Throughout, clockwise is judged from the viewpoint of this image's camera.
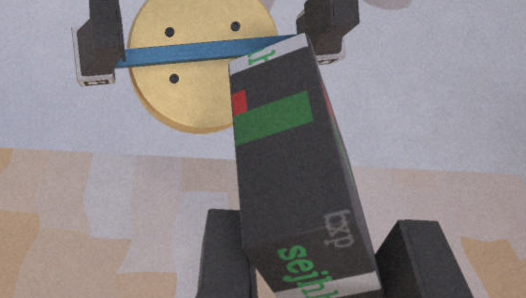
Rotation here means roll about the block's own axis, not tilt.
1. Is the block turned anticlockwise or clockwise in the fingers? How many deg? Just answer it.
29.5° anticlockwise
